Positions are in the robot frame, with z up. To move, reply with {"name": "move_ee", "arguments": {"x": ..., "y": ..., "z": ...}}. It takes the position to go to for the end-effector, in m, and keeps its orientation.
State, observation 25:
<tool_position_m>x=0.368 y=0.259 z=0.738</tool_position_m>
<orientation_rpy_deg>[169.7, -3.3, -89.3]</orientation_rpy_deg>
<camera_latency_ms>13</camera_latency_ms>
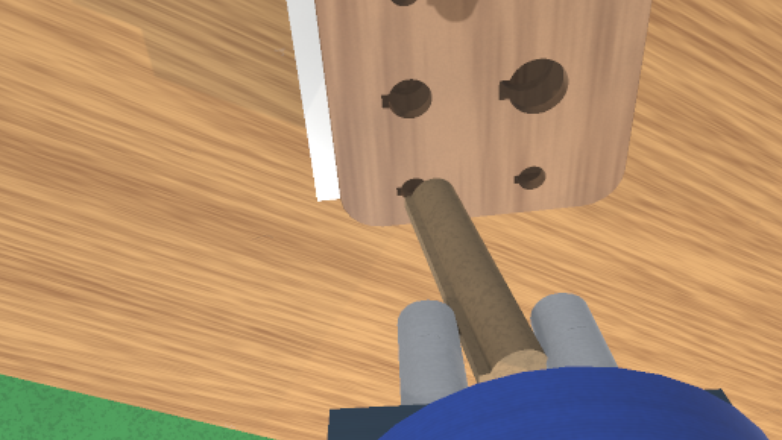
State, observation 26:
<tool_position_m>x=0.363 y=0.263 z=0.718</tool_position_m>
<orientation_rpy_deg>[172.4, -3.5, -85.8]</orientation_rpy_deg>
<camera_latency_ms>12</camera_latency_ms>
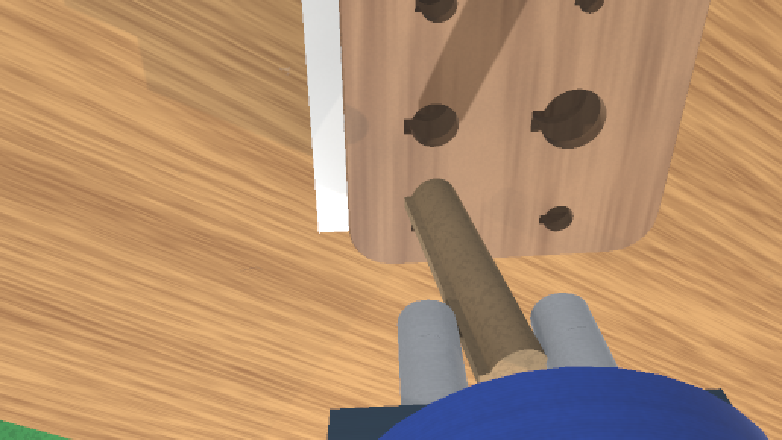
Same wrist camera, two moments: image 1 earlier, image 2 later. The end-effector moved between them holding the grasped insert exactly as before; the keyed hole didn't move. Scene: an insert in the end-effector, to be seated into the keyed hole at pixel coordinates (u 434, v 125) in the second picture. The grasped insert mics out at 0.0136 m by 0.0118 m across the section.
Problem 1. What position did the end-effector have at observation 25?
x=0.368 y=0.259 z=0.738

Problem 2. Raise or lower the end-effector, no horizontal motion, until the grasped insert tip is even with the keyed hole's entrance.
{"name": "move_ee", "arguments": {"x": 0.363, "y": 0.263, "z": 0.700}}

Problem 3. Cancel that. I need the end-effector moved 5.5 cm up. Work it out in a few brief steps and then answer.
Now at x=0.363 y=0.263 z=0.718
Move by x=0.000 y=0.000 z=0.055
x: 0.363 + 0.000 = 0.363
y: 0.263 + 0.000 = 0.263
z: 0.718 + 0.055 = 0.773
Answer: {"name": "move_ee", "arguments": {"x": 0.363, "y": 0.263, "z": 0.773}}
